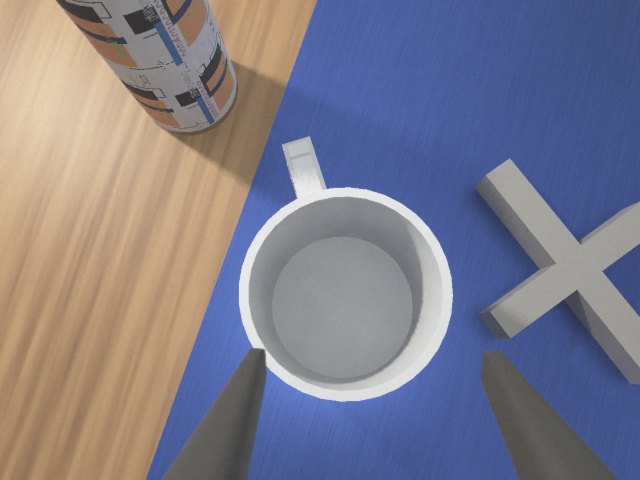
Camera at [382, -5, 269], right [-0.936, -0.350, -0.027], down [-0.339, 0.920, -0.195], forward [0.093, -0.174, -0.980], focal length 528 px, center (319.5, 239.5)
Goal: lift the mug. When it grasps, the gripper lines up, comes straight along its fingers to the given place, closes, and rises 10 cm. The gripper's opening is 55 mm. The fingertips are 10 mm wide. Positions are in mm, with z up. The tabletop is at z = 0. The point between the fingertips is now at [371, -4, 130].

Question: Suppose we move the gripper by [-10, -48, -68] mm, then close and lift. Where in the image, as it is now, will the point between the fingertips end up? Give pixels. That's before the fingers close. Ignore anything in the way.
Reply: [425, 250]

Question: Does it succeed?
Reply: Yes.
